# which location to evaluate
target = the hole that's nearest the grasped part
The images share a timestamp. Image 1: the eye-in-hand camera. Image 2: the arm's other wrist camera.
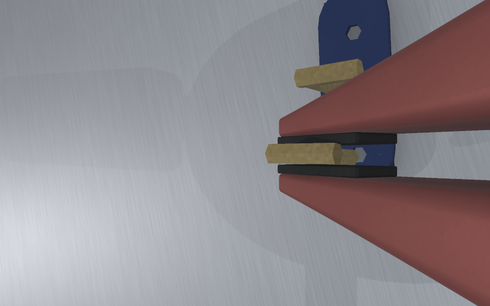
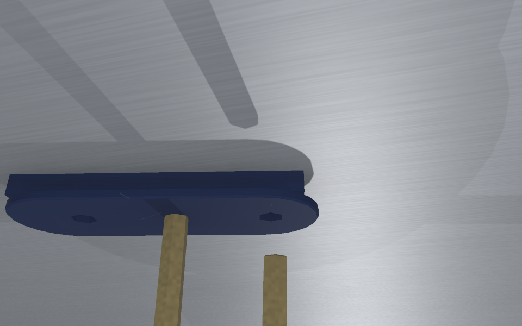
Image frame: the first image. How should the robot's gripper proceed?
Turn the grasped part 2.6° counterclockwise, as seen from its back end. Move the grasped part 1 mm up in the image and 1 mm away from the camera. Then guide it straight in.
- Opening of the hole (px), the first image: (358, 154)
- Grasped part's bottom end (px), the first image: (351, 157)
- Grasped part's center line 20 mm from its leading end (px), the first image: (323, 156)
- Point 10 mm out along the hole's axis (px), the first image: (347, 154)
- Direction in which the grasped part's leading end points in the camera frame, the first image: [0.59, 0.03, 0.81]
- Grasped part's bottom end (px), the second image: (275, 256)
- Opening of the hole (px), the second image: (270, 217)
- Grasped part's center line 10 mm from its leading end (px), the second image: (274, 305)
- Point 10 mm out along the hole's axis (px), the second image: (270, 261)
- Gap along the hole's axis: 9 mm
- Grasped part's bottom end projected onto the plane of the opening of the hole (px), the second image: (275, 215)
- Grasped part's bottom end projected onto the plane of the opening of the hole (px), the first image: (361, 157)
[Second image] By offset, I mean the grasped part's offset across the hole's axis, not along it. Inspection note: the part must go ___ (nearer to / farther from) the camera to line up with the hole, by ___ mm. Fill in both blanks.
Farther from, 1 mm
